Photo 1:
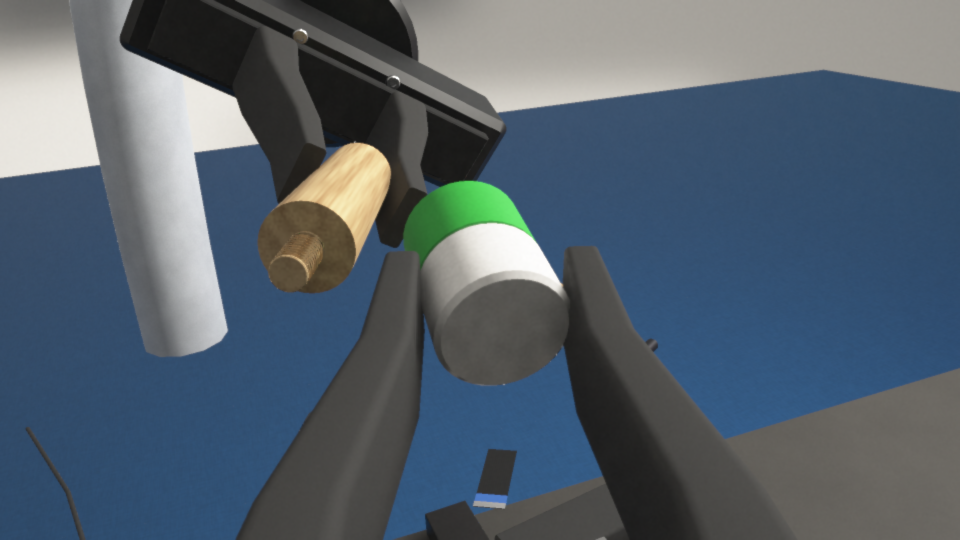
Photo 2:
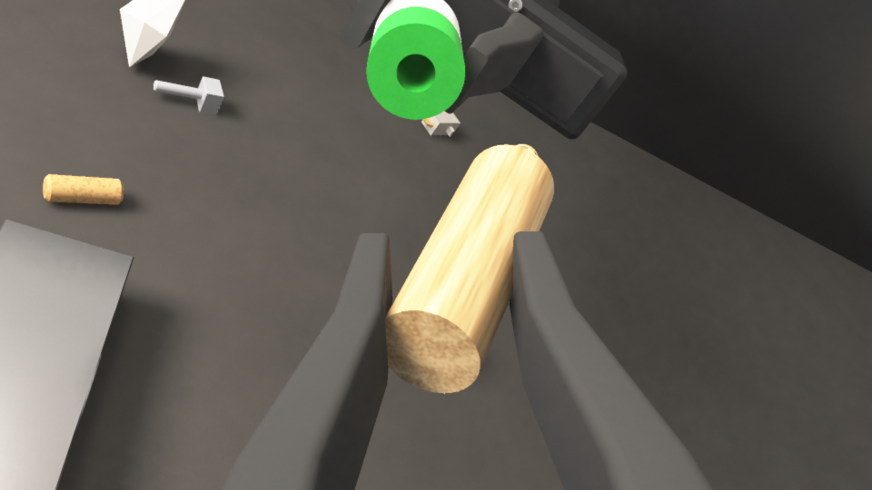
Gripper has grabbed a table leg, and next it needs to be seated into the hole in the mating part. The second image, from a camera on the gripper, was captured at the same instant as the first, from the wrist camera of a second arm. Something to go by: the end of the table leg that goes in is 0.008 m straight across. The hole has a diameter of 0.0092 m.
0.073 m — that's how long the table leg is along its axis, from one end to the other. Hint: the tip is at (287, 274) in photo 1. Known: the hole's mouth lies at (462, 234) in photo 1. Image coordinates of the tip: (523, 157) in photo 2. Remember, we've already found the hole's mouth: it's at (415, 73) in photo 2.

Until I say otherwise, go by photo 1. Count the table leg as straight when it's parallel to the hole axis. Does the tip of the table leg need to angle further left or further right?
Further right
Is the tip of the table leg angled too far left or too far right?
Too far left
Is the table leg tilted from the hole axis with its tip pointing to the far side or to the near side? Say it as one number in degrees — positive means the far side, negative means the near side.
-14
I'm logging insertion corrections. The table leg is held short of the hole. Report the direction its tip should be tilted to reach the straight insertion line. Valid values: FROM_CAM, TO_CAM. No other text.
FROM_CAM
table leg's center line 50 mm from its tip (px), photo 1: (342, 198)
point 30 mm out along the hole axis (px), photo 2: (413, 124)
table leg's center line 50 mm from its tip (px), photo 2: (466, 273)
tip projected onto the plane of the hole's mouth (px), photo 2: (522, 155)
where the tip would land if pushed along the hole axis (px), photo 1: (288, 278)
